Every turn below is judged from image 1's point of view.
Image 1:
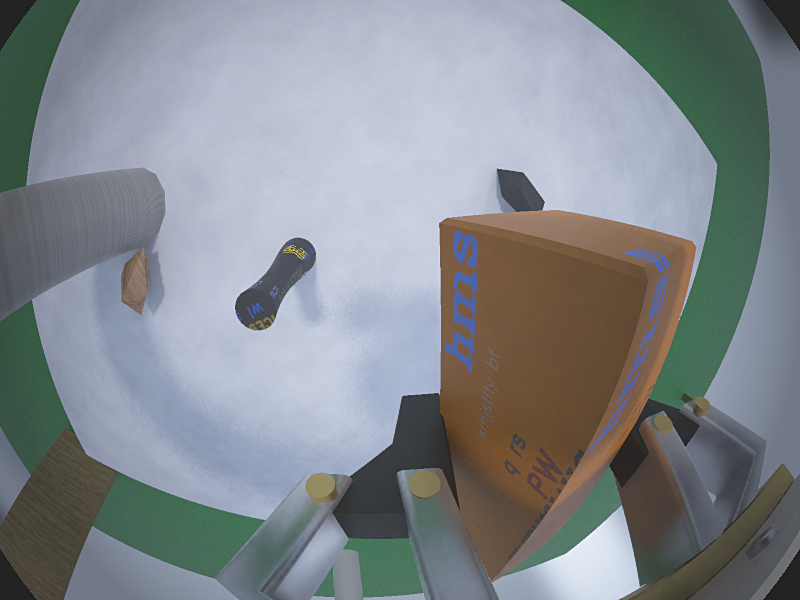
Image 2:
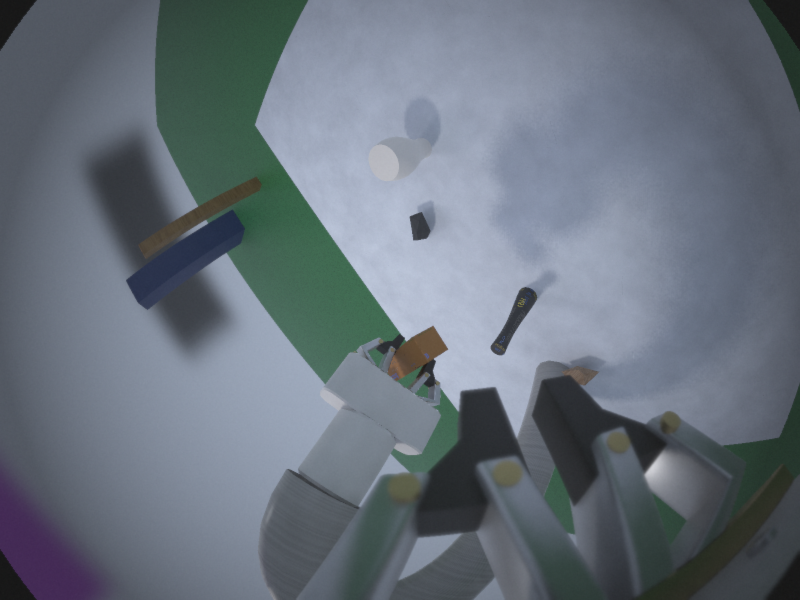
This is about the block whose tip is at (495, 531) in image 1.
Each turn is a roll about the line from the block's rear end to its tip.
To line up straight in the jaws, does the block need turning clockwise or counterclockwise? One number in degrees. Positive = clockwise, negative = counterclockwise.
25

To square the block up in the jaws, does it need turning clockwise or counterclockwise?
clockwise
